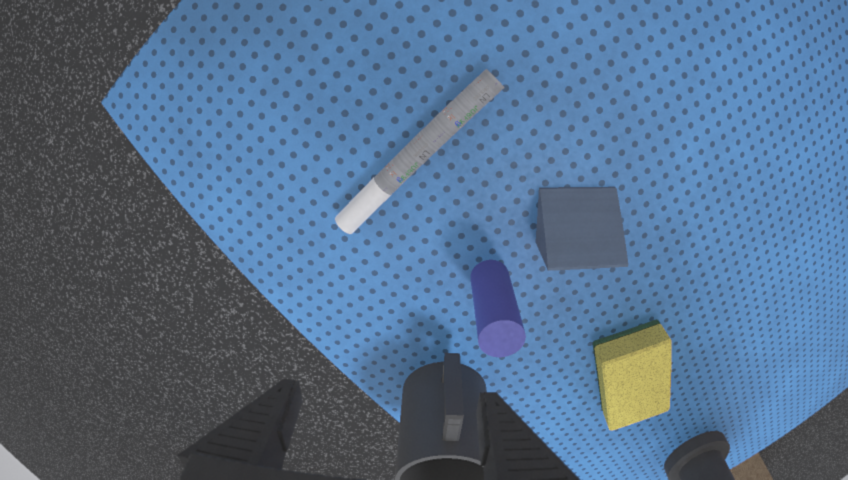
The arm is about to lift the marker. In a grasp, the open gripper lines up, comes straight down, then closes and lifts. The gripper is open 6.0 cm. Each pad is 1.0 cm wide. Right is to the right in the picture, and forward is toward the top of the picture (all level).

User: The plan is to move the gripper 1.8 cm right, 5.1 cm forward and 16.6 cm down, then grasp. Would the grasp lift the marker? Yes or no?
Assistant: No

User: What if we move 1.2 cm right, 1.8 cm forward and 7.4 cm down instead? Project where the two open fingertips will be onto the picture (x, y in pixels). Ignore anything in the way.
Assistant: [361, 244] and [493, 250]

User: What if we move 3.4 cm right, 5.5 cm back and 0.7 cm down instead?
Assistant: [405, 468] and [542, 469]

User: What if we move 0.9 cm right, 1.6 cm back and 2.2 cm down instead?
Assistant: [342, 381] and [493, 388]

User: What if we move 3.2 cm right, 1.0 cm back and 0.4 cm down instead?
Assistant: [397, 406] and [562, 408]

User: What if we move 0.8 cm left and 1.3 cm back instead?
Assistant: [286, 414] and [451, 427]
